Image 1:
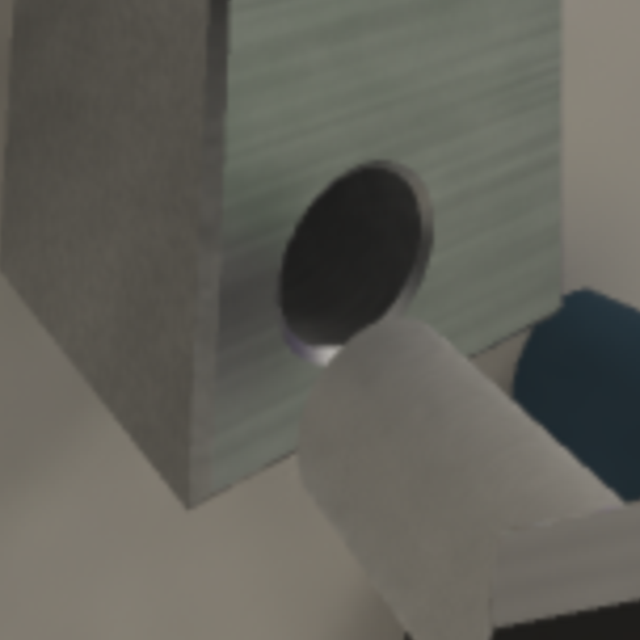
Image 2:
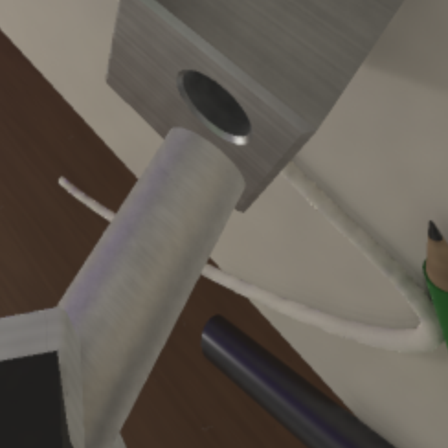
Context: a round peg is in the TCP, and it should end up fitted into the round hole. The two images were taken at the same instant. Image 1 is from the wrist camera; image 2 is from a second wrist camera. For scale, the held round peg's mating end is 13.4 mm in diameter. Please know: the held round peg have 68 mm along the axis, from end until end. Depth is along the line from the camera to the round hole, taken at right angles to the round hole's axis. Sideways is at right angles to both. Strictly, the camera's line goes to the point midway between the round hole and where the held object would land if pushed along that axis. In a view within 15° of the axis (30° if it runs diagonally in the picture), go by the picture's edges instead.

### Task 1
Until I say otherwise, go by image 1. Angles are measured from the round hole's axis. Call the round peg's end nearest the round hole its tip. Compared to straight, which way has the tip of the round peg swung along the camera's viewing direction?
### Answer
Away from the camera

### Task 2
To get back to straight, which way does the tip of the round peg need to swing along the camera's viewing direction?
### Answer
Toward the camera
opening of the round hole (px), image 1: (358, 259)
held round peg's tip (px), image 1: (377, 413)
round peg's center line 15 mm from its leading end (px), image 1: (469, 515)
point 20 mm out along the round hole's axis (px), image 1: (492, 358)
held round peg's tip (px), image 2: (205, 158)
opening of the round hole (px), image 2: (212, 106)
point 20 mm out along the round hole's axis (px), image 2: (144, 187)
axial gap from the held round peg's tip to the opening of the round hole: 11.2 mm
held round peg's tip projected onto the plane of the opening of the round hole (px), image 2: (242, 112)
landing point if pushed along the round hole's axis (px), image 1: (309, 351)
